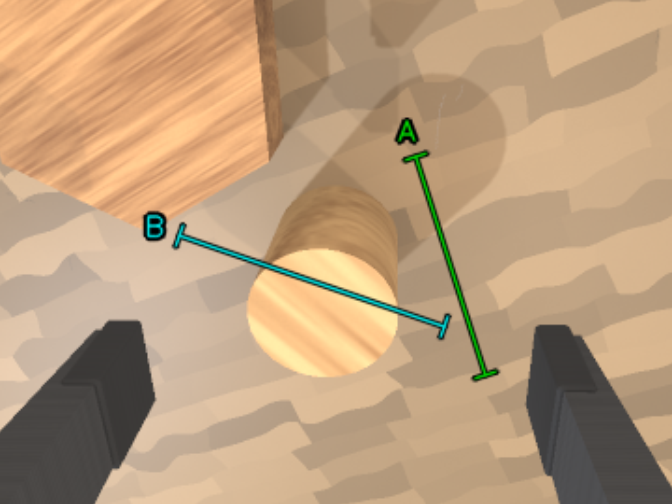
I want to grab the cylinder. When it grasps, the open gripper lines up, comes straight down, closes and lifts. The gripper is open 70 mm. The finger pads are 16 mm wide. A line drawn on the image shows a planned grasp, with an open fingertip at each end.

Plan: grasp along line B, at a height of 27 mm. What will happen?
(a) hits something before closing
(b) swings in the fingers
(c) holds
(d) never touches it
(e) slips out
c
